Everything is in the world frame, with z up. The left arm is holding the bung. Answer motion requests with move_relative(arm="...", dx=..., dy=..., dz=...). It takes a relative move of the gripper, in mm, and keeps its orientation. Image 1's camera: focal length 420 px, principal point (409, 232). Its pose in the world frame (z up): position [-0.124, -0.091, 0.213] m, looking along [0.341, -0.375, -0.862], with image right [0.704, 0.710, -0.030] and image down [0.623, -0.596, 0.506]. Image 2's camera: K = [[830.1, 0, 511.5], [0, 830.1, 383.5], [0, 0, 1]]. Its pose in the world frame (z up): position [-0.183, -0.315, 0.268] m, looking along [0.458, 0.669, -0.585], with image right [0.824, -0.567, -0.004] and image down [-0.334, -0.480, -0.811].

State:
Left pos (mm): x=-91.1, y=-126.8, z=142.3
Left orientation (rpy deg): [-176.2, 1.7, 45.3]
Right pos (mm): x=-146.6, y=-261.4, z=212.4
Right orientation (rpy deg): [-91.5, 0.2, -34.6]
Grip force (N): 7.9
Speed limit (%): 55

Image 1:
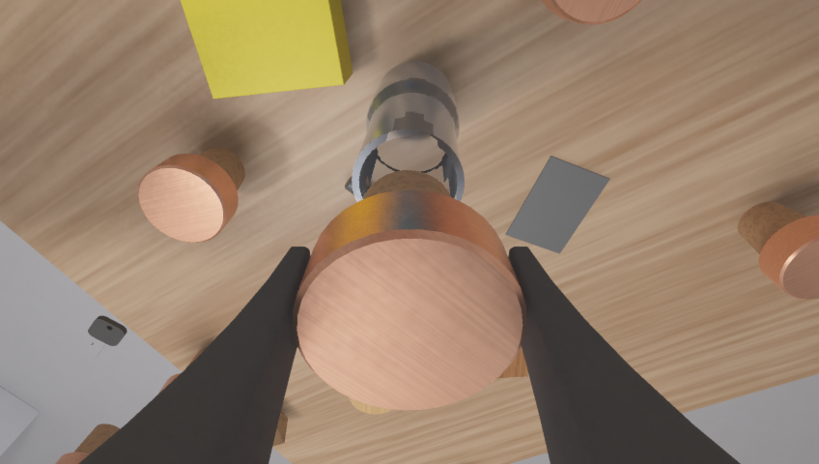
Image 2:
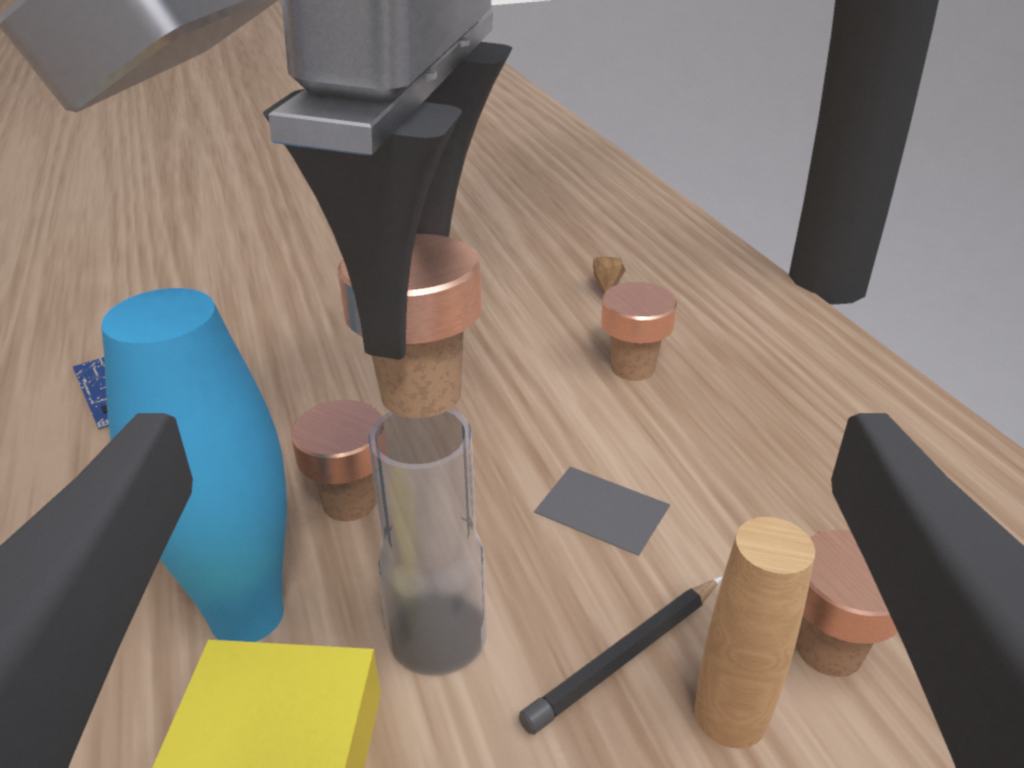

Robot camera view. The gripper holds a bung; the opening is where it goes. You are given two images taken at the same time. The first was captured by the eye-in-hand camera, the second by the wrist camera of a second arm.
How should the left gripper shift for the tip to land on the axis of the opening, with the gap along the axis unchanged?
move_relative(arm="left", dx=-1.3, dy=0.7, dz=0.0)
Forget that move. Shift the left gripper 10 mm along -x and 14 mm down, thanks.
move_relative(arm="left", dx=-10.0, dy=0.0, dz=-14.0)
